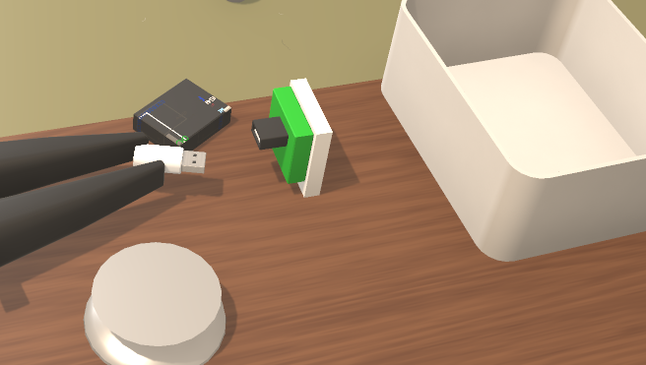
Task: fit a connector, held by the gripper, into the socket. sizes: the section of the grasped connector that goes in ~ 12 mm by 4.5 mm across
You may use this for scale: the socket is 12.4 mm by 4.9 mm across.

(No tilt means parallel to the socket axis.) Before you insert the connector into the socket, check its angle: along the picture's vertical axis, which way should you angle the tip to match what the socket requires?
Up
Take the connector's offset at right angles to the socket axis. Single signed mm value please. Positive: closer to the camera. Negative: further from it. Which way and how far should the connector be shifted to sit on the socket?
4.5
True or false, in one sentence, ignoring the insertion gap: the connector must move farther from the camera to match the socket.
False, it must not move farther from the camera.
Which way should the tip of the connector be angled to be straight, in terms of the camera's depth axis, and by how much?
Away from the camera, 15°
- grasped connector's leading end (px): (205, 162)
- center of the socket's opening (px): (256, 135)
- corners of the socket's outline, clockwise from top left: (253, 123), (260, 139), (259, 146), (252, 130)
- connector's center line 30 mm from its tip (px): (147, 157)
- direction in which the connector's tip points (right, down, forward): [1.00, 0.09, 0.01]
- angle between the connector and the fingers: 29°
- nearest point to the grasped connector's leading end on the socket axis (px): (204, 142)
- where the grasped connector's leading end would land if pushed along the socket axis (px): (256, 155)
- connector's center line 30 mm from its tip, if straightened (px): (149, 171)
